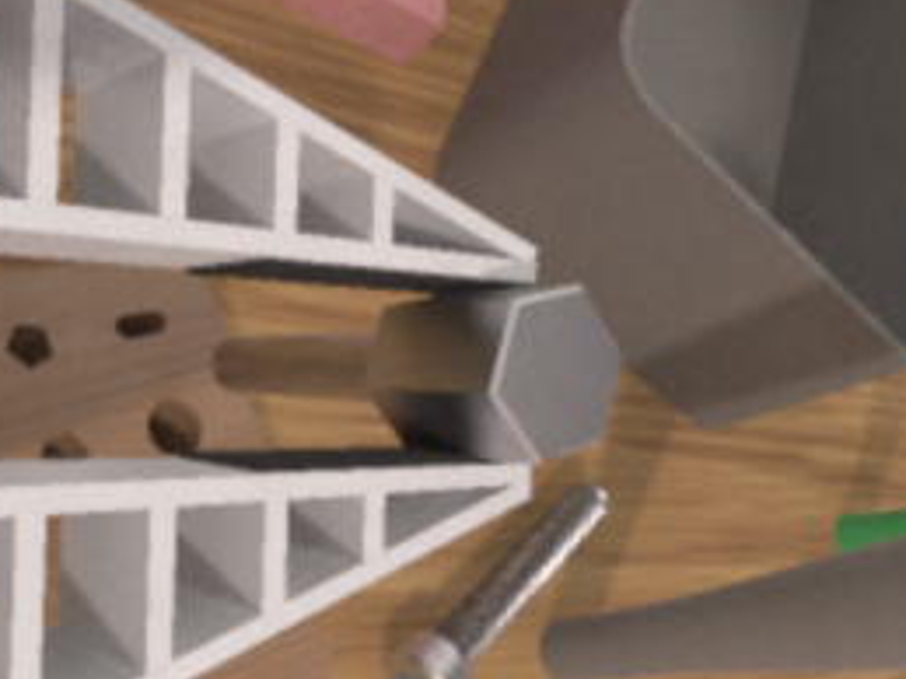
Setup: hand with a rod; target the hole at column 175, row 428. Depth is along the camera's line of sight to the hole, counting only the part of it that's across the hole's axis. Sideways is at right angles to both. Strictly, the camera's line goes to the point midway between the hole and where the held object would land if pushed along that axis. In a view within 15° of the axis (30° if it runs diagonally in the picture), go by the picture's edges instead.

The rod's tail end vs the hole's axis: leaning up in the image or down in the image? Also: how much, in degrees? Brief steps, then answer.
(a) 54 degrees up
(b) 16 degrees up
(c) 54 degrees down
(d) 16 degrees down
Tip at (237, 364)
50 mm back along its center line: (456, 370)
If it were straight, that would be at (448, 234)
The difference has a component of 119.7 px down in the image
At about 8.9 px/mm, that's 119.7 / 8.9 = 13.4 mm
Its tail end leans asin(13.4 / 50) = 16° that way, so its tip points up in the image
Answer: d
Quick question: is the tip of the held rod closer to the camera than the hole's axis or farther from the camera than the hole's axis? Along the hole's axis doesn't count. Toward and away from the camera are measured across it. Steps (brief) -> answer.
Tip at (237, 364), hole at (175, 428)
Gap along the axis ≈ 9.5 mm
Pushed straight in, it lands at (208, 382)
Its miss has a component of 52.3 px farther from the camera
Scale that way ≈ 5.78 px/mm
Offset = 52.3 / 5.78 = 9.0 mm
Answer: Farther
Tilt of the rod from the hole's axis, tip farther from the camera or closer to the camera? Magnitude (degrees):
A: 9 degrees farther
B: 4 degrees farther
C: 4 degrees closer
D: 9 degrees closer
A
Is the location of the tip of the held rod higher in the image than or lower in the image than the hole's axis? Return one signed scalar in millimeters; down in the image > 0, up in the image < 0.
-3.4
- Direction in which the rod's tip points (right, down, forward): [-0.60, 0.00, 0.80]
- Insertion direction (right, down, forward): [-0.59, 0.30, 0.75]
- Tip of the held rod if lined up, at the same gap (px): (204, 411)
